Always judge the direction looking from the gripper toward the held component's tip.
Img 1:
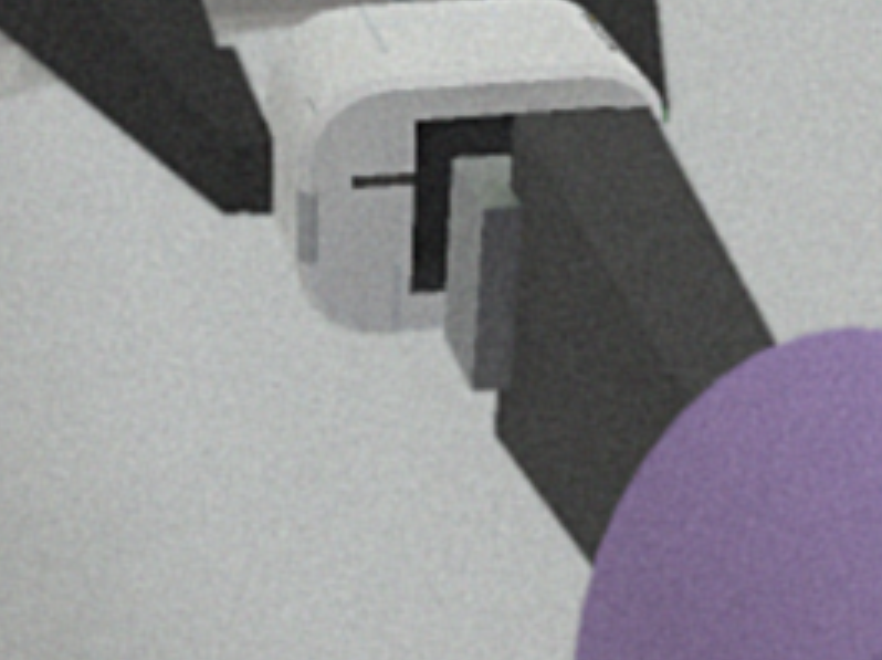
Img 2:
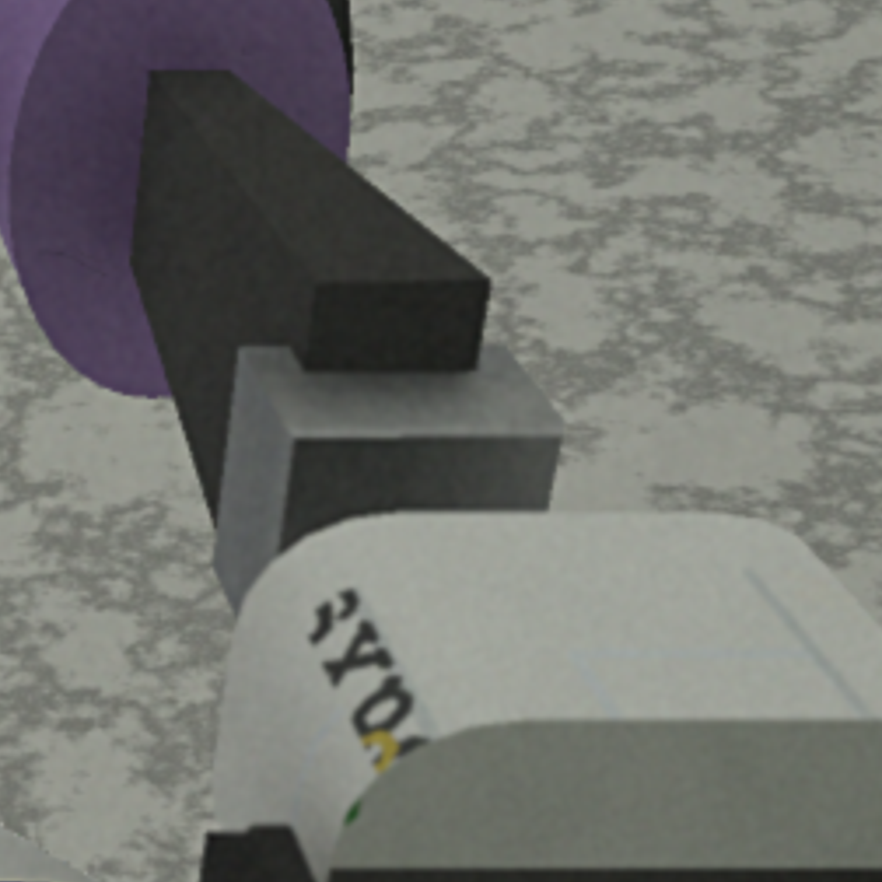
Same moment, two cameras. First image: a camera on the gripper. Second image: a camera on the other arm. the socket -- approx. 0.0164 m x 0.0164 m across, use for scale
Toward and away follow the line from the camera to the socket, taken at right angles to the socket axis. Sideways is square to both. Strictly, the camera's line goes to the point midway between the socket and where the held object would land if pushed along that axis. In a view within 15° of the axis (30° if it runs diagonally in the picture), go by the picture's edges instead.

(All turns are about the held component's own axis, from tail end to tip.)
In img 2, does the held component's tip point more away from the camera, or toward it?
Toward
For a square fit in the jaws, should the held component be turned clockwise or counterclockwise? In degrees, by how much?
Clockwise, 2°
